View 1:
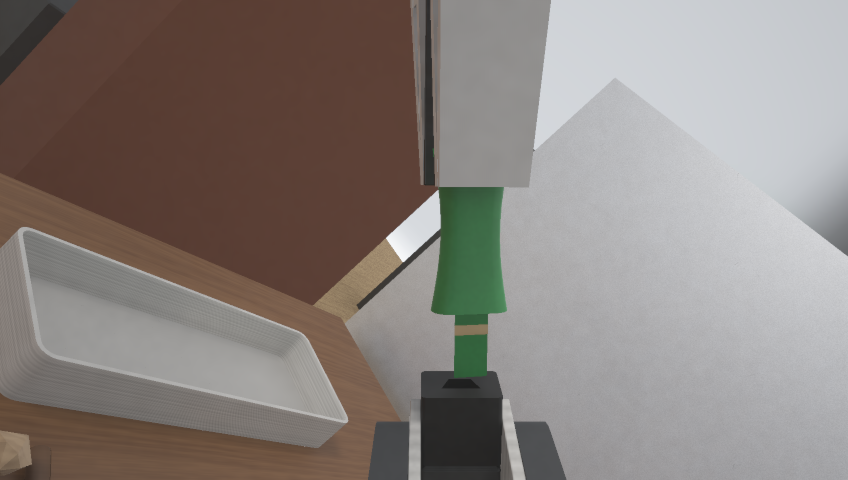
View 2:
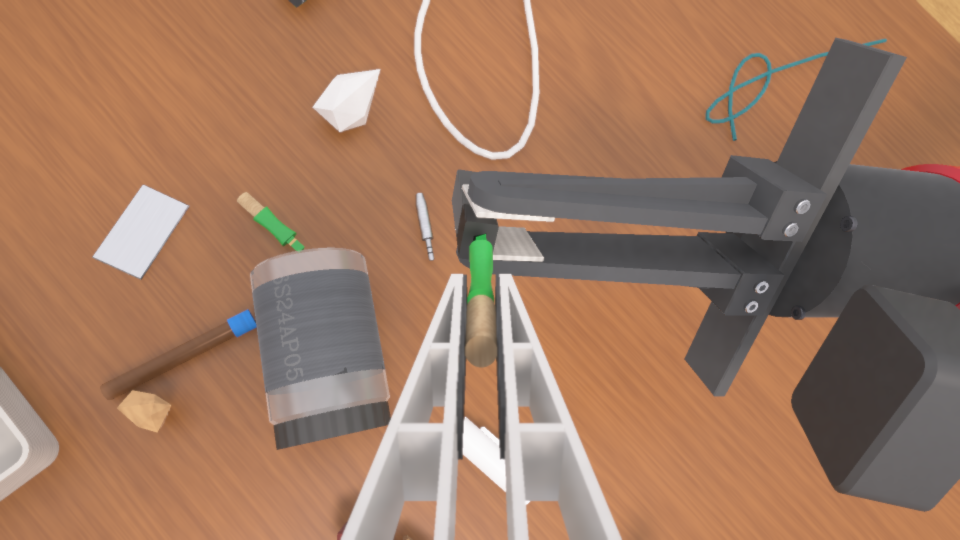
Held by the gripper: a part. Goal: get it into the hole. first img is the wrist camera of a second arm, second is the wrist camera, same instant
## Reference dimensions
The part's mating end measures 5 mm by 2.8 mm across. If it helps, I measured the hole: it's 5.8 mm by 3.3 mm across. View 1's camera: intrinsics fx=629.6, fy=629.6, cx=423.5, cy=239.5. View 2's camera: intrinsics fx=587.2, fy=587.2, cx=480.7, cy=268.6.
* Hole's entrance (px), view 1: [460, 383]
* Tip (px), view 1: [467, 374]
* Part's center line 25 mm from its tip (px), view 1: [470, 205]
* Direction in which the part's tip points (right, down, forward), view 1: [-0.01, 0.99, 0.11]
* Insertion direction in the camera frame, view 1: [0.00, 0.98, 0.21]
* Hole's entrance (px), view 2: [478, 241]
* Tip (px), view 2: [481, 241]
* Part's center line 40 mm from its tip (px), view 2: [481, 328]
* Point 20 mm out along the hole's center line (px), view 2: [486, 281]
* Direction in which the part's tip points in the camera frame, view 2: [0.00, -0.50, 0.87]
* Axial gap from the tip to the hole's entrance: 2 mm
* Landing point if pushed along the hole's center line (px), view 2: [480, 238]
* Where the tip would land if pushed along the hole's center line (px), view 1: [467, 384]
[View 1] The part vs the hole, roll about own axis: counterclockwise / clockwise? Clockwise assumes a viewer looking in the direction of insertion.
Counterclockwise
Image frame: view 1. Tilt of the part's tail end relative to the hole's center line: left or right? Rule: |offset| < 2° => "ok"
ok
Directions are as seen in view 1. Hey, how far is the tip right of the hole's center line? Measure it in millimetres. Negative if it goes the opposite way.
1
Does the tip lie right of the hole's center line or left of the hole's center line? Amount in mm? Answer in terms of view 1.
Right, 1 mm
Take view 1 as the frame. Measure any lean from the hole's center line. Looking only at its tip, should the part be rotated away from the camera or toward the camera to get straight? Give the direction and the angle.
Away from the camera, 6°
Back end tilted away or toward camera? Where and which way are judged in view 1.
away
